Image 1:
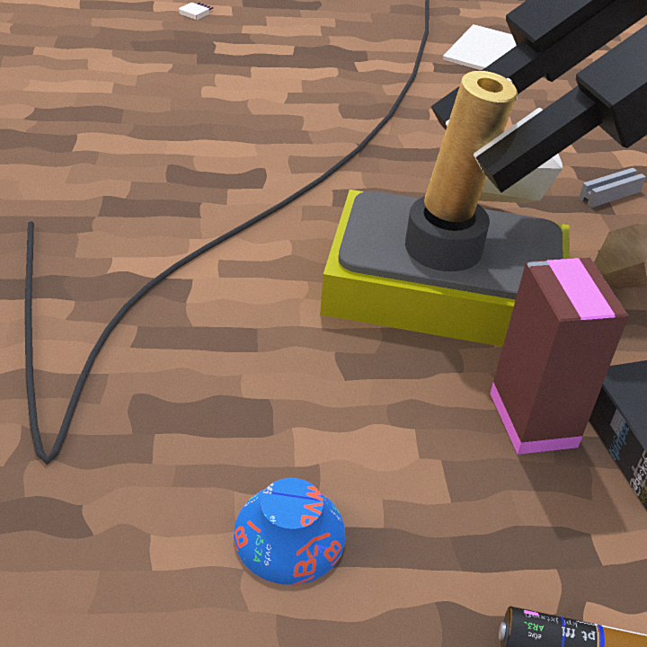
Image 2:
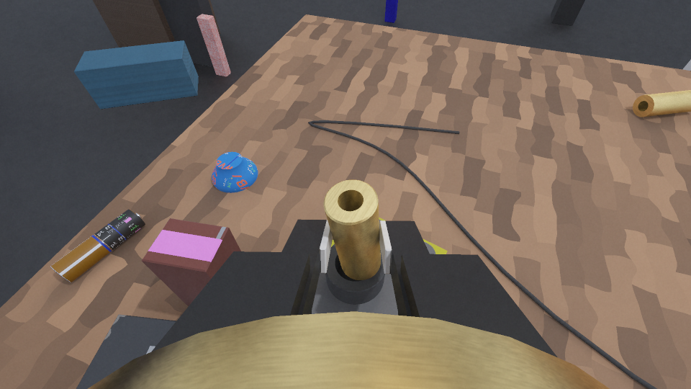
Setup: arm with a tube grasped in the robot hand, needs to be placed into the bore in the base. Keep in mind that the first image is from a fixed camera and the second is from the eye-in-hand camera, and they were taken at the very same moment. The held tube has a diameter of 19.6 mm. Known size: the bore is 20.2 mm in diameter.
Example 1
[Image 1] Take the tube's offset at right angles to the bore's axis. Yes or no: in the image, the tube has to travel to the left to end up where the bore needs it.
No
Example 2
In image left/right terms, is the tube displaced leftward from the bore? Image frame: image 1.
Yes
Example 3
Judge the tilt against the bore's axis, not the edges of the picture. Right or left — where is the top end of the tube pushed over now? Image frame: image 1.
It is pushed over to the right.
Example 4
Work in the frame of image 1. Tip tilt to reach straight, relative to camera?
2° toward the camera.
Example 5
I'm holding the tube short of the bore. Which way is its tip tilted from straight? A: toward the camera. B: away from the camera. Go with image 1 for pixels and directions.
B
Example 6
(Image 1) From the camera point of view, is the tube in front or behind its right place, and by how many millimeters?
Behind, 2.5 mm
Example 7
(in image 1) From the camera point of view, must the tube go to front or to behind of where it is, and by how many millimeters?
To front, 2.5 mm
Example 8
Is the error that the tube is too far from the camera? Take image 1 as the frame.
Yes
